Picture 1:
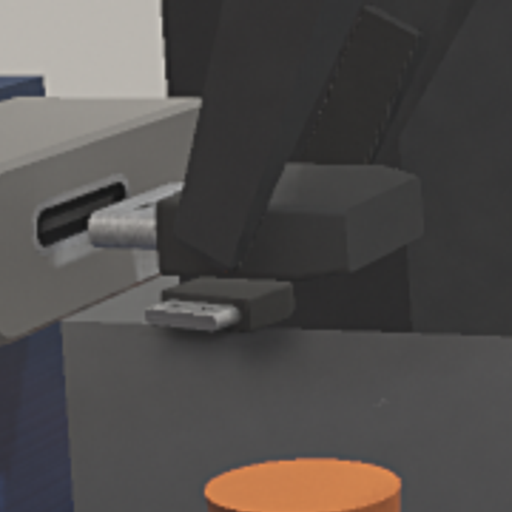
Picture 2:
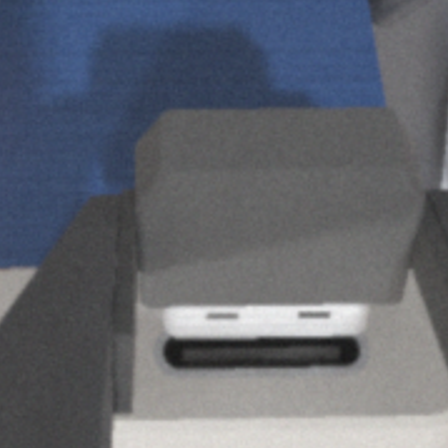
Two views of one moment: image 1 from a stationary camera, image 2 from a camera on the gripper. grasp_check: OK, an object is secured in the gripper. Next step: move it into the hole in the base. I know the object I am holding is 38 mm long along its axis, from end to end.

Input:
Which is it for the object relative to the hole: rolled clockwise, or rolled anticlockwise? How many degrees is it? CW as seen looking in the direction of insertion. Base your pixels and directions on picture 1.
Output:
0.0 deg
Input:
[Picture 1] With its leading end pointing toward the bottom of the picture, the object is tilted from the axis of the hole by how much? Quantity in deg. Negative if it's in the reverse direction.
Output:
0.1
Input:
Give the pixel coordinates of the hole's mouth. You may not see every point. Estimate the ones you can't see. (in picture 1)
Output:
(82, 213)
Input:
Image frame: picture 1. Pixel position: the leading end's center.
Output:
(132, 214)
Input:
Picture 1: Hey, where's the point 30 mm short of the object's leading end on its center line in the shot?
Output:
(330, 221)
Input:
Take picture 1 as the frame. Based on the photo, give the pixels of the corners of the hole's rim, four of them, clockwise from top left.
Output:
(35, 212), (125, 179), (127, 214), (37, 250)
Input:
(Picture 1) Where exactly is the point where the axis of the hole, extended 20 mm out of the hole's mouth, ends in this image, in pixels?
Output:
(210, 217)
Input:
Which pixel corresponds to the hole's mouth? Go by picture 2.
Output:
(261, 350)
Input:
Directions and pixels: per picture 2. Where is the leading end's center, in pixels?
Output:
(265, 320)
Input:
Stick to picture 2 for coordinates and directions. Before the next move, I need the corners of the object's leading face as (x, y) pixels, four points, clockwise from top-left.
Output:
(165, 304), (362, 301), (367, 335), (165, 339)
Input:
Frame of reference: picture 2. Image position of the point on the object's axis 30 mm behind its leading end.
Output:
(277, 182)
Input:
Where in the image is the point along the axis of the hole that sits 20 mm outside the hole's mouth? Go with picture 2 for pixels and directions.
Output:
(268, 268)
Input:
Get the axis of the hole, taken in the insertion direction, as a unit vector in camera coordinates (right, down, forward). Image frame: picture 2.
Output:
[0.00, 0.73, 0.69]
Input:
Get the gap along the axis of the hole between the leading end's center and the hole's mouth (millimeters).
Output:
8 mm
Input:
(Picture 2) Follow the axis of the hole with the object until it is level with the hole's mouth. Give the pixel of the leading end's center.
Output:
(262, 350)
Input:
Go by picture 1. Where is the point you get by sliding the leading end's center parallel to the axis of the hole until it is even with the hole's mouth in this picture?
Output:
(82, 213)
